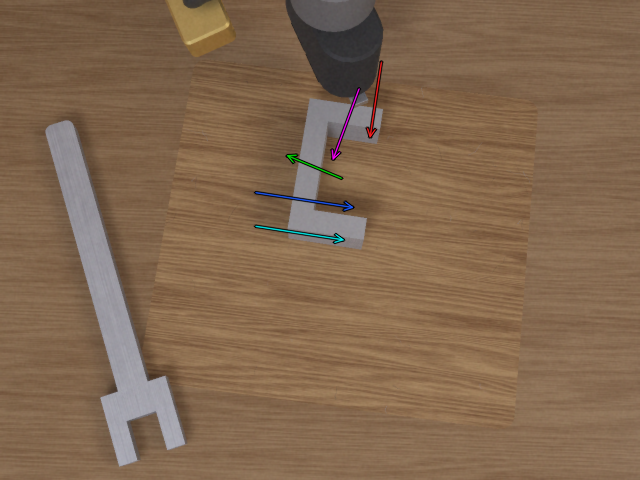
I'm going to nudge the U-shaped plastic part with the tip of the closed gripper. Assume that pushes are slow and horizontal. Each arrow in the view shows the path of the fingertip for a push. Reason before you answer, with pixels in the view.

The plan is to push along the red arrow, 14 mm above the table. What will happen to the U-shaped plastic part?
Center of mass: (325, 172)
Path: (381, 61) to (370, 136)
Looking along the push, its line passes 31 mm left of the center of mass.
Pushing on the left turns it clockwise.
Answer: It slides, and turns clockwise by about 15° (seen from above).
